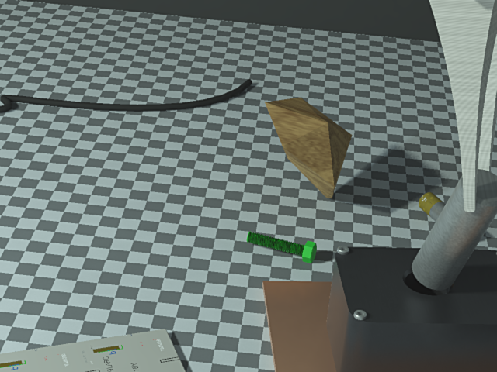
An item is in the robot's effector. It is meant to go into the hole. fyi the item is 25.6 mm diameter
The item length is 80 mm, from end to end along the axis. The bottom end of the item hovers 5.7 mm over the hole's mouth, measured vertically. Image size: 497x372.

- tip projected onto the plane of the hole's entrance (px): (430, 281)
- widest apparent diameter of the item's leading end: 38 px
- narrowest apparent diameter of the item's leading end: 28 px
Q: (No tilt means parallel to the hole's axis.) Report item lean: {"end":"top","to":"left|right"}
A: {"end":"top","to":"right"}
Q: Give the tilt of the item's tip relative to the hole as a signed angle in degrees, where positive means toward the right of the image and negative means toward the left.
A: -13°
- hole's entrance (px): (428, 280)
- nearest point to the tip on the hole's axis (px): (429, 272)
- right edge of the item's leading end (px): (450, 280)
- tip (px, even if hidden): (432, 273)
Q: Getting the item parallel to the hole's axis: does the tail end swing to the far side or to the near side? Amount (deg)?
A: 17 deg to the far side
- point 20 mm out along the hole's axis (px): (433, 251)
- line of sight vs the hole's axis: 57 deg
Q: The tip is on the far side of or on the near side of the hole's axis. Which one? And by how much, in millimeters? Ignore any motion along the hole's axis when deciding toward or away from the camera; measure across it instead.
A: 0.5 mm to the near side
